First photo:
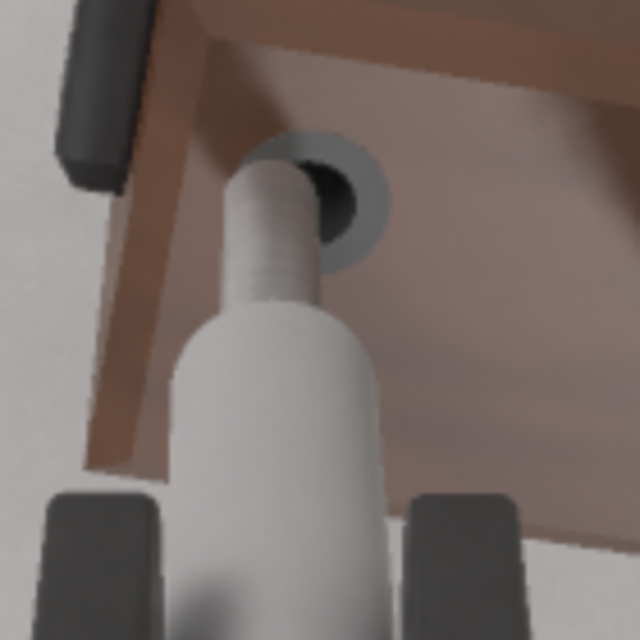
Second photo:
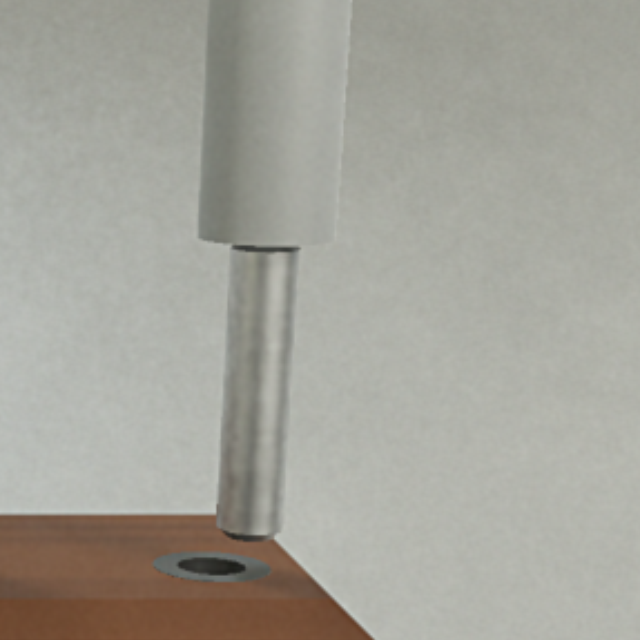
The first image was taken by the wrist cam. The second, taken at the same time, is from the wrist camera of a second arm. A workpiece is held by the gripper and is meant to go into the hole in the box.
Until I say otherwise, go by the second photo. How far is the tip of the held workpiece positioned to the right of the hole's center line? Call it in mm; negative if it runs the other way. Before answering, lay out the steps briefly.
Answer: Tip at [248, 535], hole at [211, 566]
Gap along the axis ≈ 2.3 mm
Pushed straight in, it lands at [246, 571]
Its miss has a component of 35.5 px to the right
Scale that way ≈ 16.75 px/mm
Offset = 35.5 / 16.75 = 2.1 mm
So: +2.1
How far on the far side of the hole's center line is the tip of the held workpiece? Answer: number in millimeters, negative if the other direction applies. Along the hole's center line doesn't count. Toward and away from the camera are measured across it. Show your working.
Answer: The second photo: tip at [248, 535], hole at [211, 566]
The first photo: tip at [269, 196], hole at [308, 203]
Let g be the gap along the axis, d the offset away from the second photo's camera, and s the offset to the right in the second photo
s ≈ 2.1 mm
In the second photo it looks 2.0 mm out along the axis: 0.97 g + 0.25 d = 2.0
In the first photo it looks -0.3 mm out along the axis: 0.45 g + 0.82 d - 0.36 s = -0.3
Solving: g = 2.2 mm, d = -0.7 mm
So: -0.7
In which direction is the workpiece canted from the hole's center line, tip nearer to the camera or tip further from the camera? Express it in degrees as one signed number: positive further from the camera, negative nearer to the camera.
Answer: +2
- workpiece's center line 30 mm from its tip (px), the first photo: [277, 551]
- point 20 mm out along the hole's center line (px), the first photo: [310, 437]
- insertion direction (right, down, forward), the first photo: [-0.01, -0.40, 0.92]
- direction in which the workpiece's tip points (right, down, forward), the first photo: [-0.02, -0.37, 0.93]
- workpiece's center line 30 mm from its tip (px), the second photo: [277, 23]
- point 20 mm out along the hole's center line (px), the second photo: [228, 239]
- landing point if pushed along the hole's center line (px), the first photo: [270, 173]
